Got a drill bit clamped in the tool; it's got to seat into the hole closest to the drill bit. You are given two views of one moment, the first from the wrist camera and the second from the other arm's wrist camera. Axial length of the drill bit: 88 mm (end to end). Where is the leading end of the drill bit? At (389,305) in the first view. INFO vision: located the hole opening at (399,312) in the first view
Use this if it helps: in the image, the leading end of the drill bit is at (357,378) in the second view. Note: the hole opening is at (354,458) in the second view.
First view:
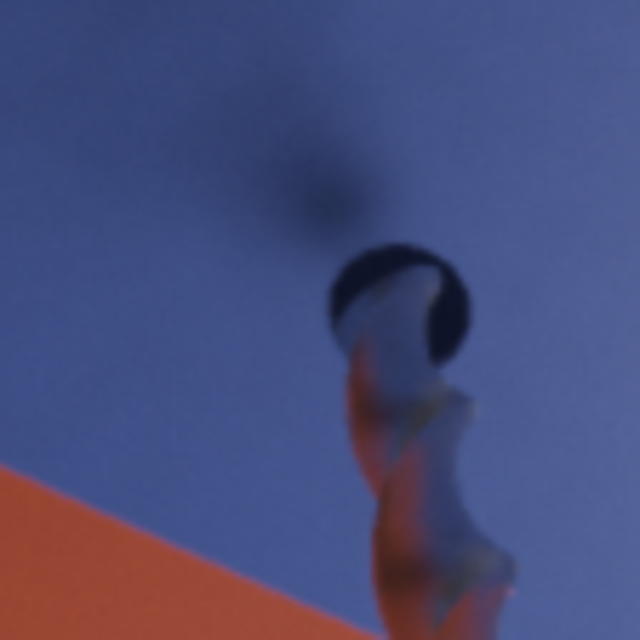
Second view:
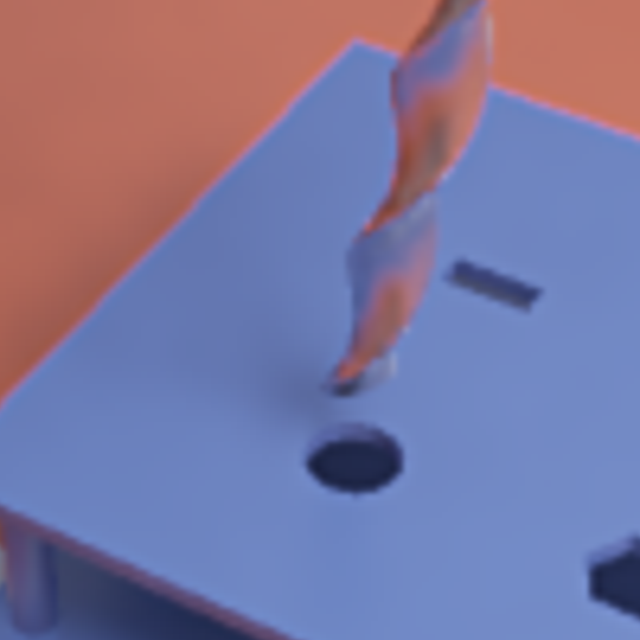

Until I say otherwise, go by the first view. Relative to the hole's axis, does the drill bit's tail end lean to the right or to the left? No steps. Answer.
right
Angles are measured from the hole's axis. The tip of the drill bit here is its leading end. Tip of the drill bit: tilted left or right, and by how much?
Left by 8.3°
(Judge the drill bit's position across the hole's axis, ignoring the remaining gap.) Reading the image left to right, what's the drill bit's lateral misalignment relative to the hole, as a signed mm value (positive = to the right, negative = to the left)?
-0.7 mm
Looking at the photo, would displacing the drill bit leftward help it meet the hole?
No
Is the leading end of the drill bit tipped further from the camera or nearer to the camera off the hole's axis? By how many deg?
3.4° nearer
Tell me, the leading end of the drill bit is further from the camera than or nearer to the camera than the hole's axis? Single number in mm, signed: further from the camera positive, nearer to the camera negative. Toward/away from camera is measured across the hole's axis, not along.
-2.9
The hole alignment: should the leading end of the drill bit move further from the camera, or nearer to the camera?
further
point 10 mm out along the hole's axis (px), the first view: (390,366)
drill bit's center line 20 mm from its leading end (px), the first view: (419,448)
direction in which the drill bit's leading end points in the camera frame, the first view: [-0.17, -0.33, 0.93]
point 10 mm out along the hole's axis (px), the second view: (360,377)
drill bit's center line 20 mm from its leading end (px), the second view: (402,216)
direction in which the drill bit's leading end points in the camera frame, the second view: [-0.14, 0.56, 0.82]
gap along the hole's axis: 7.1 mm
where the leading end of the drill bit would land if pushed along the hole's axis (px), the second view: (353,435)
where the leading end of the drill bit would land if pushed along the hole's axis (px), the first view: (395,268)
